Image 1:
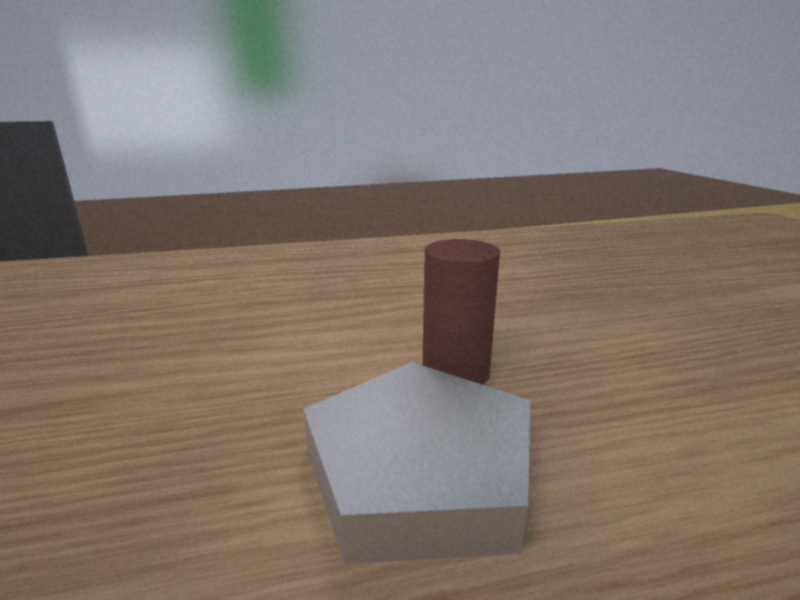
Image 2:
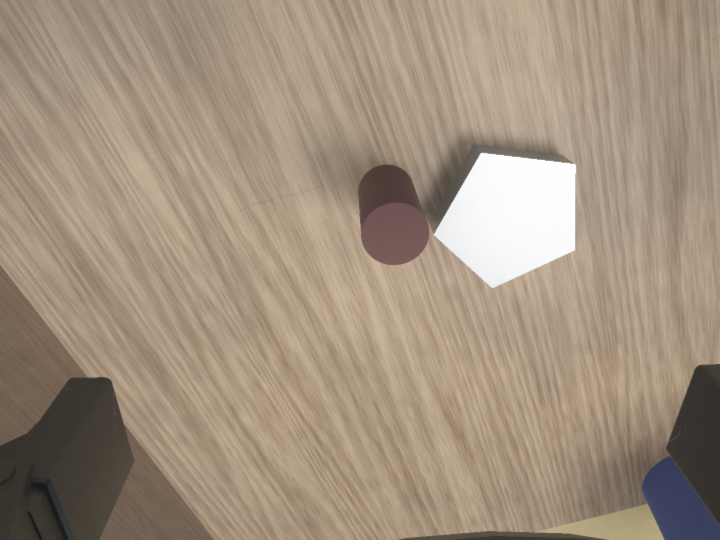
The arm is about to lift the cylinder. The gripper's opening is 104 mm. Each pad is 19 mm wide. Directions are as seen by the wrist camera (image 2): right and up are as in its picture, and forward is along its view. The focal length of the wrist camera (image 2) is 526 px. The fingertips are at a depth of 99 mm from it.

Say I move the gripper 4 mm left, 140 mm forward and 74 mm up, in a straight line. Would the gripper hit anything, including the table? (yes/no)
yes

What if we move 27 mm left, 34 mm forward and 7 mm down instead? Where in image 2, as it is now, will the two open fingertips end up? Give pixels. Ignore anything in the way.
(79, 408) and (492, 399)

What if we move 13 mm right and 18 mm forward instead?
(223, 397) and (688, 387)
